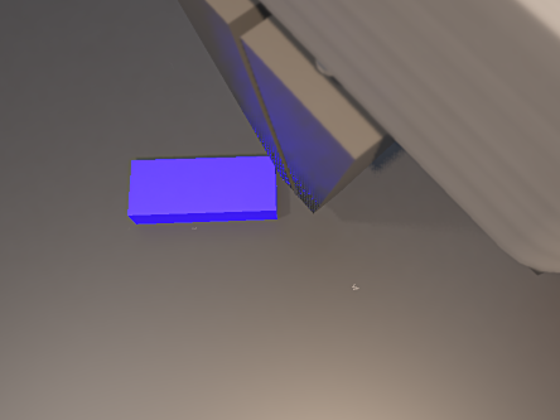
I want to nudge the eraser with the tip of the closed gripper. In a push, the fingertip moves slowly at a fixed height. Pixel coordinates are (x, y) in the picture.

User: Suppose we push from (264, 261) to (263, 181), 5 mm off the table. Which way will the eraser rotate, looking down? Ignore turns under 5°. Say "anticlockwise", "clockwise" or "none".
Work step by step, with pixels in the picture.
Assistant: In the picture, it goes mostly up.
The center of mass is at (205, 190).
The push's line passes right of the center of mass.
Pushing up, right of the center of mass, turns it counterclockwise.
Answer: anticlockwise
